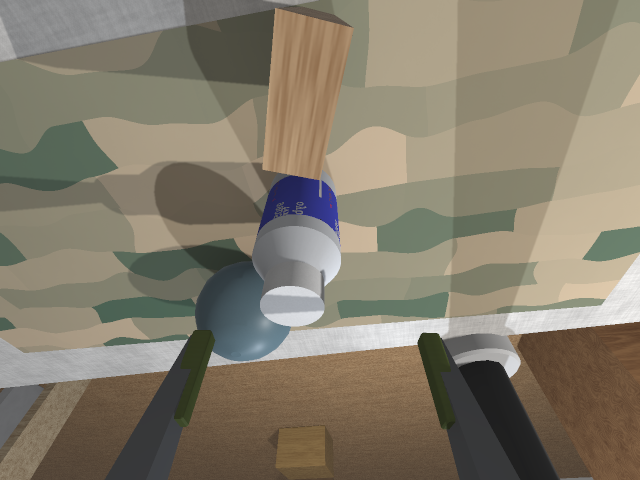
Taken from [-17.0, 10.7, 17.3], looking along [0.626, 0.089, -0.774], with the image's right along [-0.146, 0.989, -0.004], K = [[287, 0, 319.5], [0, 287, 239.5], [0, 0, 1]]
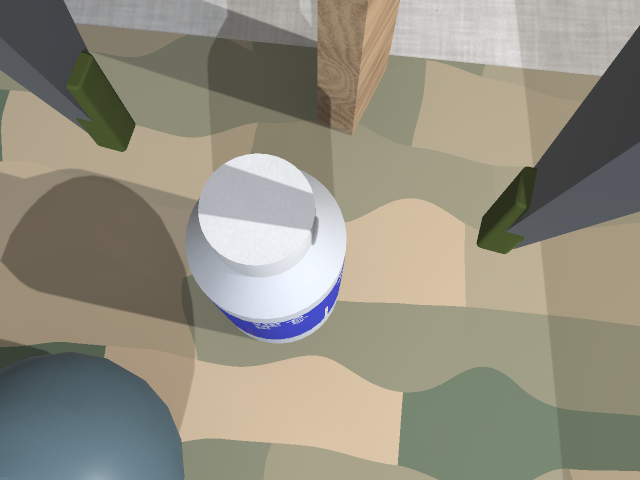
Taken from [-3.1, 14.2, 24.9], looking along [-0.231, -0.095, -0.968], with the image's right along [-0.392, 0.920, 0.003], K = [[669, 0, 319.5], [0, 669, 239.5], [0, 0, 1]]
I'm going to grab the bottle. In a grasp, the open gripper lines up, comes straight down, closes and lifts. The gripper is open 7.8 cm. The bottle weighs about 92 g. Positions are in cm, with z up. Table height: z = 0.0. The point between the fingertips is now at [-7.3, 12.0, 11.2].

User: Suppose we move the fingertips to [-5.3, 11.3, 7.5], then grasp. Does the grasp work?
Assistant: No.

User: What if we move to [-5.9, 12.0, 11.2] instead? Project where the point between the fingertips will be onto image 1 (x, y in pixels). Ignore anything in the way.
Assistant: [311, 355]

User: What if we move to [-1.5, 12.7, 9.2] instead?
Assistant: [314, 363]

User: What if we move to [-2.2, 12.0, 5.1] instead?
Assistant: [307, 296]

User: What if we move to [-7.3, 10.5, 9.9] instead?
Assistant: [281, 305]
